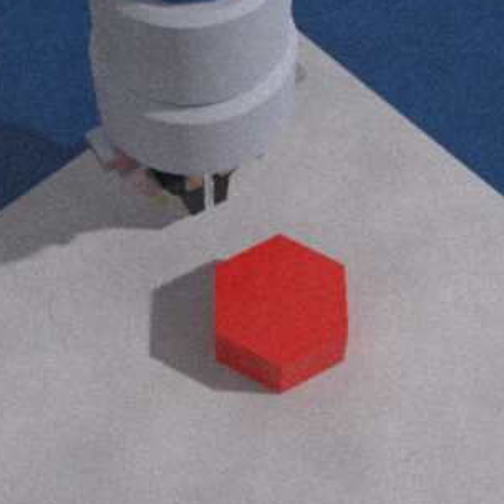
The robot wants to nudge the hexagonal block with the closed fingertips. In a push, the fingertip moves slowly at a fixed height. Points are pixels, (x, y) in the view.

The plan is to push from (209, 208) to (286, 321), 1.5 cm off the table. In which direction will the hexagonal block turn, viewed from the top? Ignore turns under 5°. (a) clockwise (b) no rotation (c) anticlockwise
b
